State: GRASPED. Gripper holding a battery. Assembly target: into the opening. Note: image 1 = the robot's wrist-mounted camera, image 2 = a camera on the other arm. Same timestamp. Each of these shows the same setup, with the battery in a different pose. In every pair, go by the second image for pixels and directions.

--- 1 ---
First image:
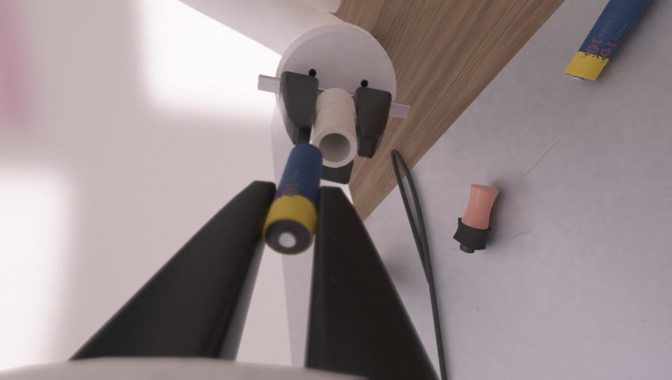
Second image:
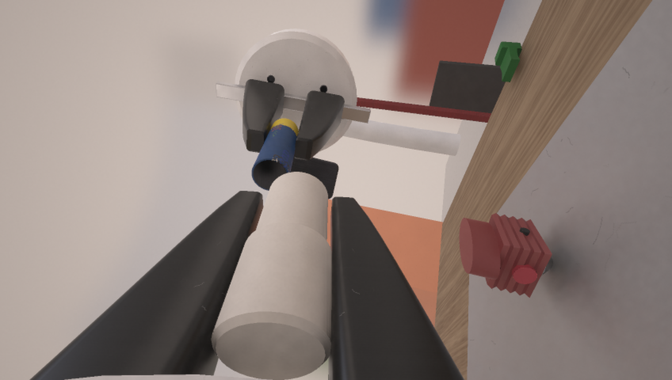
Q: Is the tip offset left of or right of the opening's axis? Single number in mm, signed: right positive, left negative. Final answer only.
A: -12.0

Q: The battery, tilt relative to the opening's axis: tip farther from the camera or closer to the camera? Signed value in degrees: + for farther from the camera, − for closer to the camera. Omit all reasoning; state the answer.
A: -3
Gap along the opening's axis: 10.9 mm

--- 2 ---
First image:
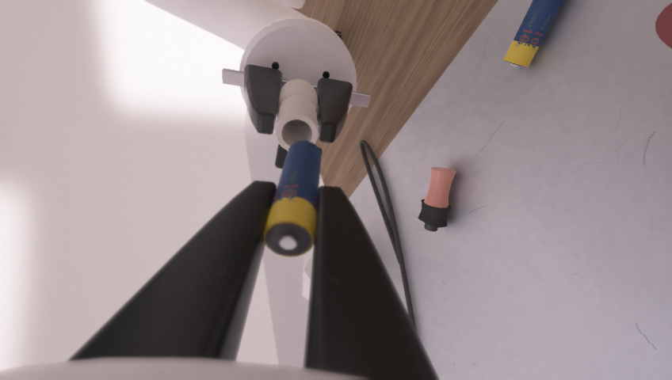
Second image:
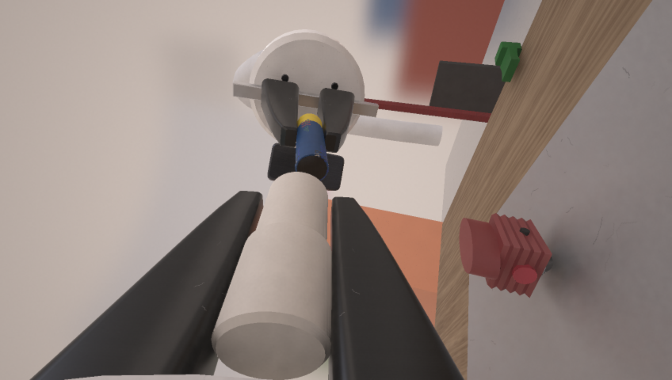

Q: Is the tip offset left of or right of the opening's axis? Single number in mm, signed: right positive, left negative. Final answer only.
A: +3.5

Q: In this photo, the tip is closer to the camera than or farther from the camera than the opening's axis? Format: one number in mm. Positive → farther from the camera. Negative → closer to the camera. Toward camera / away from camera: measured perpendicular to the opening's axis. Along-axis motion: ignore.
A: +1.1

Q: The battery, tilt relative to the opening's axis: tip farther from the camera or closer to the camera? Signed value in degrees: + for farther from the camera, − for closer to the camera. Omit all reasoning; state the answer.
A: 0
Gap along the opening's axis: 23.4 mm

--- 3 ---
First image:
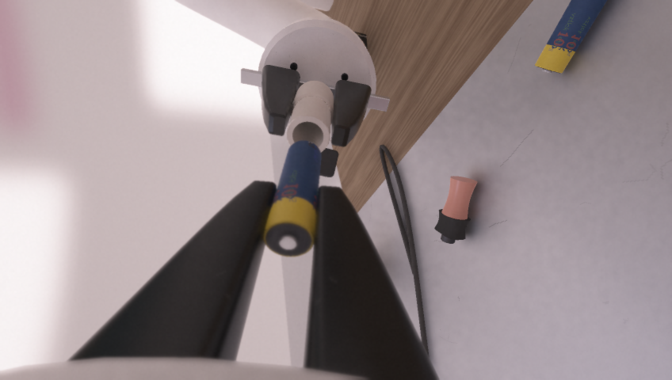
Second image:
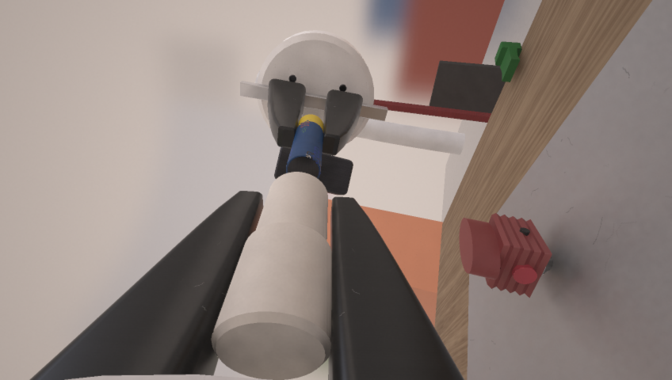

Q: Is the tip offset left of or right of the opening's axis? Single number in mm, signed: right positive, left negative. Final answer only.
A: 0.0

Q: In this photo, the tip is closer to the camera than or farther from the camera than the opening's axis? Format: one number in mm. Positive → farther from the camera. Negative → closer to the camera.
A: 0.0

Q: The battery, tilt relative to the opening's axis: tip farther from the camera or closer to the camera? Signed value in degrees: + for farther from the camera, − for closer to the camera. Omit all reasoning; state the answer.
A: 0
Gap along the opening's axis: 19.0 mm

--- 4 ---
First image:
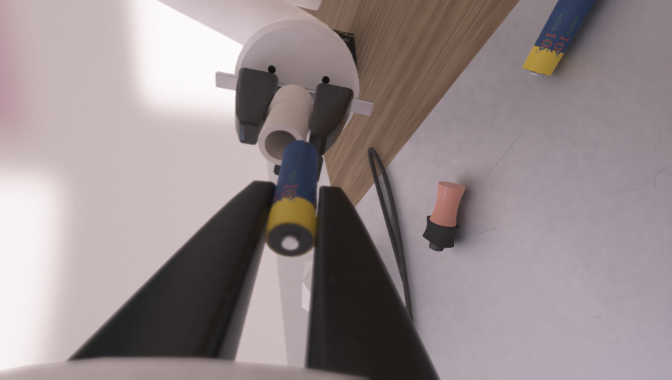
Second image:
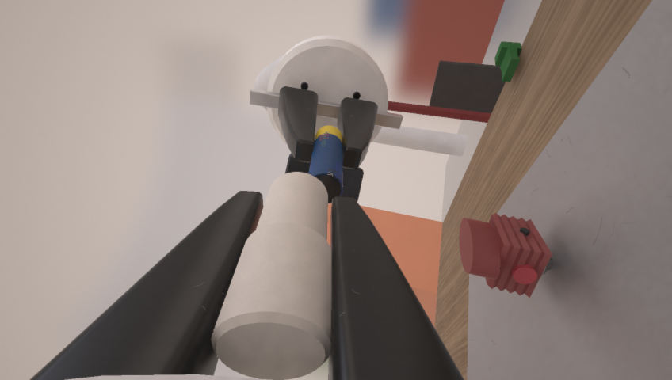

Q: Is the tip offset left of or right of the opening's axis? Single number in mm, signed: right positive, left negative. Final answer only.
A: +9.2

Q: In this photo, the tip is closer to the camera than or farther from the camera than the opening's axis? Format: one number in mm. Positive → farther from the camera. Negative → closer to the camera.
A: +1.0

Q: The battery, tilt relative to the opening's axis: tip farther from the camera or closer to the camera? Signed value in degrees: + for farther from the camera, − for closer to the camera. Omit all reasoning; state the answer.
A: 0
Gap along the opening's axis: 8.3 mm

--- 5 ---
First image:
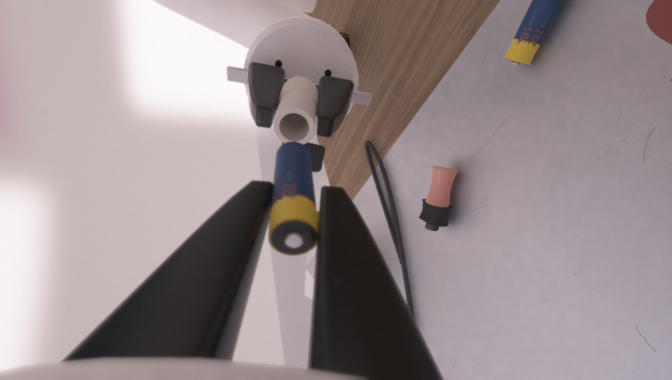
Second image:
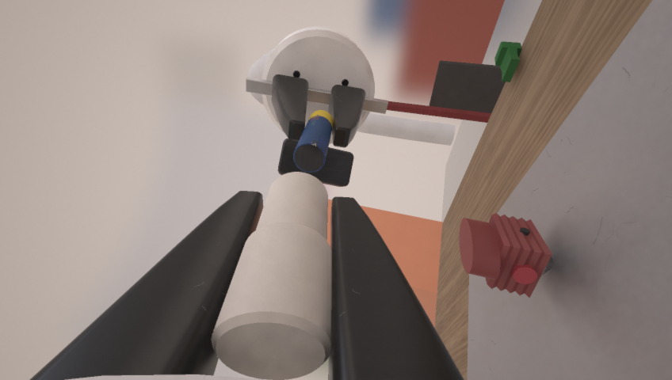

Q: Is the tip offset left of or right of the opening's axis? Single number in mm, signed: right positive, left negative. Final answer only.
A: +1.6

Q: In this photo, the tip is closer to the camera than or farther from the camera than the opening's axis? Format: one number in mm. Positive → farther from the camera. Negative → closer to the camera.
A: -1.2

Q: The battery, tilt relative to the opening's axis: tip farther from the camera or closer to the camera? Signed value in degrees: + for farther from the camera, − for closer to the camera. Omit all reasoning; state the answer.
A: -1
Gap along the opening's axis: 28.4 mm

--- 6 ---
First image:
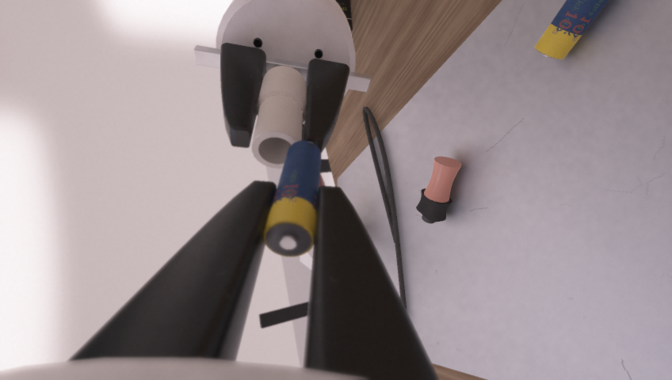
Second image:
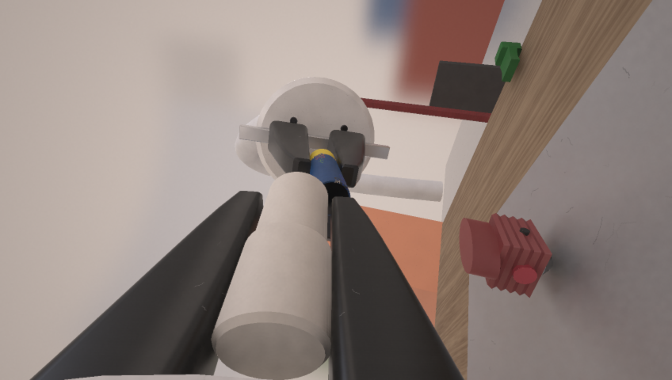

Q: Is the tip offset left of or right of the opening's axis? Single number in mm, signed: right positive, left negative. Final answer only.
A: +11.9

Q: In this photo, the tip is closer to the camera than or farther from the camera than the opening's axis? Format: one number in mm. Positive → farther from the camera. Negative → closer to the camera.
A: +1.3

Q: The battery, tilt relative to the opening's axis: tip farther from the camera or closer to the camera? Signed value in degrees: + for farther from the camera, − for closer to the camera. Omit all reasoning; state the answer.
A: -12
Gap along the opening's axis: 2.4 mm
